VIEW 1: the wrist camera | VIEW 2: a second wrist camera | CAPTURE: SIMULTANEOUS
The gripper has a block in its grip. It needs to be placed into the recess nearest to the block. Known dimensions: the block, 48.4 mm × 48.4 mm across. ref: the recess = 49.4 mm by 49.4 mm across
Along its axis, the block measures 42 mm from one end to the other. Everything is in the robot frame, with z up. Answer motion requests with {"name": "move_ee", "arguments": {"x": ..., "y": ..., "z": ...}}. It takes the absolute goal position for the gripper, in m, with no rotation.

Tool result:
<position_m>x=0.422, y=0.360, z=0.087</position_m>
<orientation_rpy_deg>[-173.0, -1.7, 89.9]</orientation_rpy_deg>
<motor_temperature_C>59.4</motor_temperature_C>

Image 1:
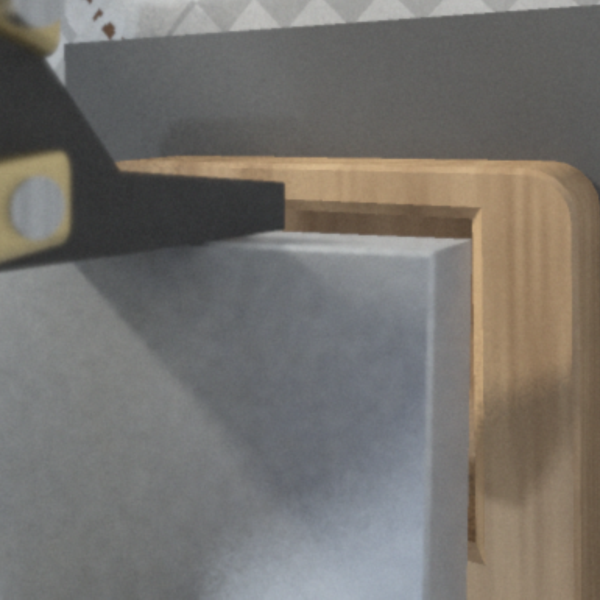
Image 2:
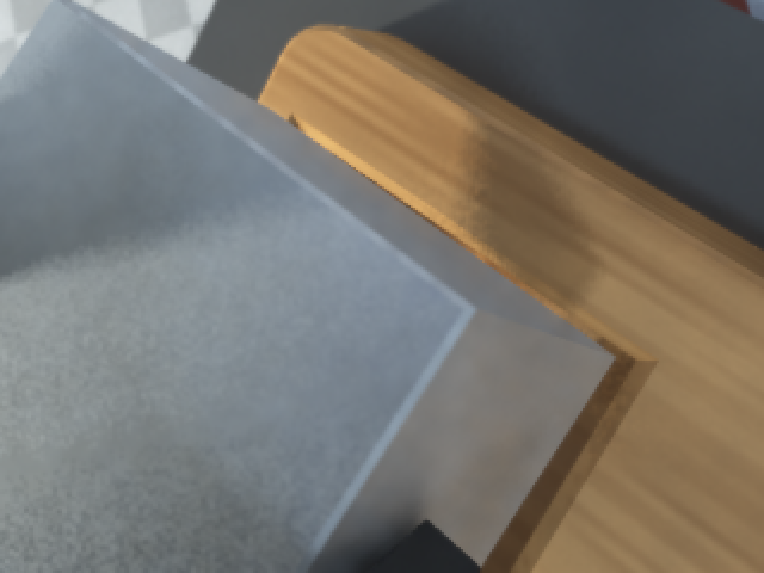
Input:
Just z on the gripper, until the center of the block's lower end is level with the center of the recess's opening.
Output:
{"name": "move_ee", "arguments": {"x": 0.422, "y": 0.360, "z": 0.067}}
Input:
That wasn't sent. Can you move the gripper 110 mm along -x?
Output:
{"name": "move_ee", "arguments": {"x": 0.312, "y": 0.360, "z": 0.087}}
